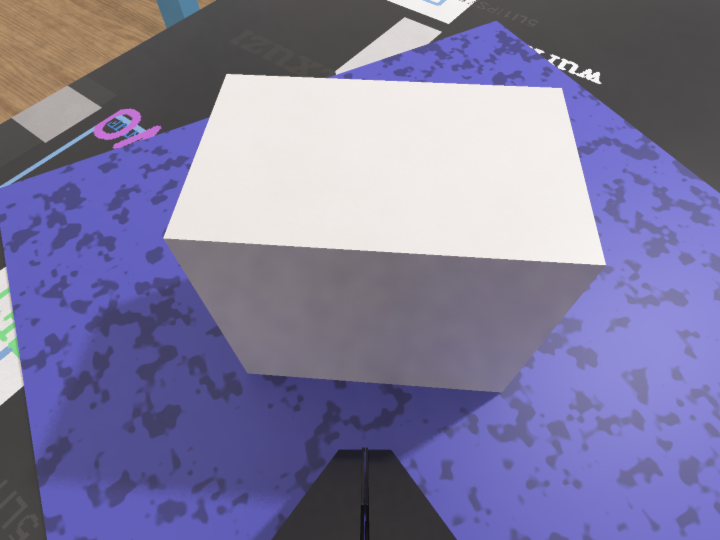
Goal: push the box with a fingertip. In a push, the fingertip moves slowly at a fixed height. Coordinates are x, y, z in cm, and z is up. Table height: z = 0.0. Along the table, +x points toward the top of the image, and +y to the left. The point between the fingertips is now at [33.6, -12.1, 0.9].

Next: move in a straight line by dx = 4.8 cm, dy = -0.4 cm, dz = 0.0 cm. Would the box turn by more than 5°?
No
